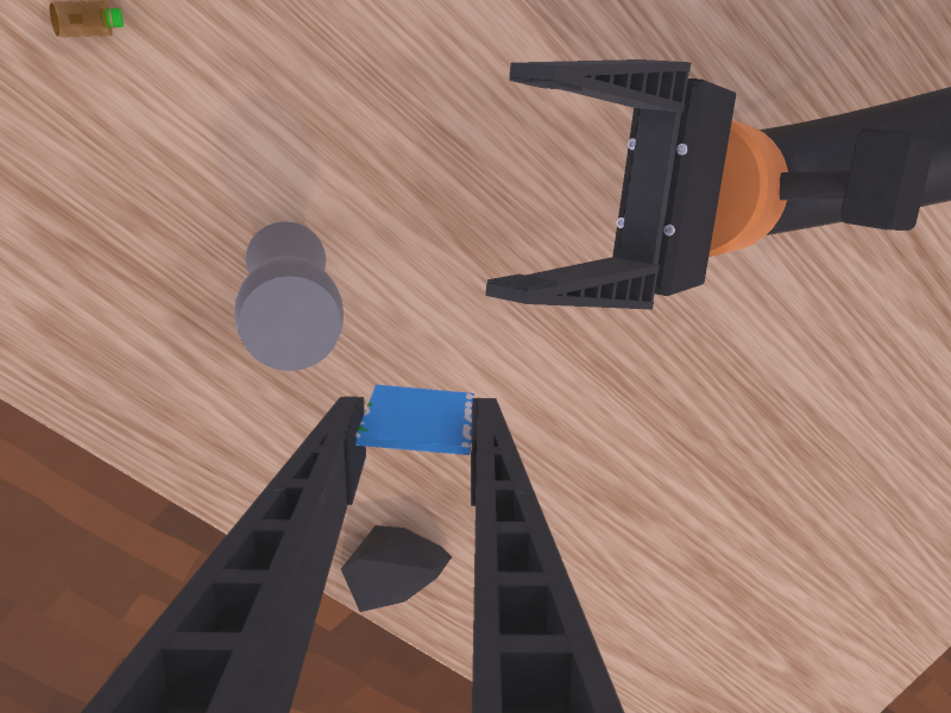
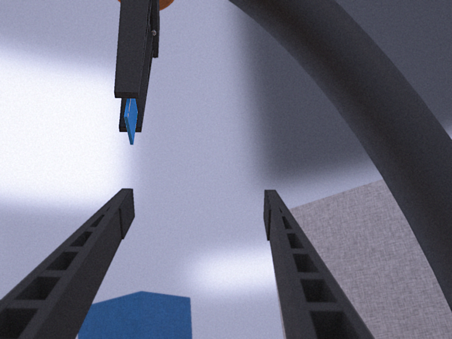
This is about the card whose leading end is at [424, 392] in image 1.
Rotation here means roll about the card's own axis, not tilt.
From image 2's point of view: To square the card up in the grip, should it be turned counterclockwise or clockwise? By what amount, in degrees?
Clockwise, 5°
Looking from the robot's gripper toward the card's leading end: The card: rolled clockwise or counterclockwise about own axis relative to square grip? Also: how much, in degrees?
Clockwise, 5°
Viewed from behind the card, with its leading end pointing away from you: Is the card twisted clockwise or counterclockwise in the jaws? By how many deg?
Clockwise, 5°
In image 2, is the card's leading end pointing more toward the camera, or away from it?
Toward
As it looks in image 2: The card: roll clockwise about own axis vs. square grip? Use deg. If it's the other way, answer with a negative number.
-5
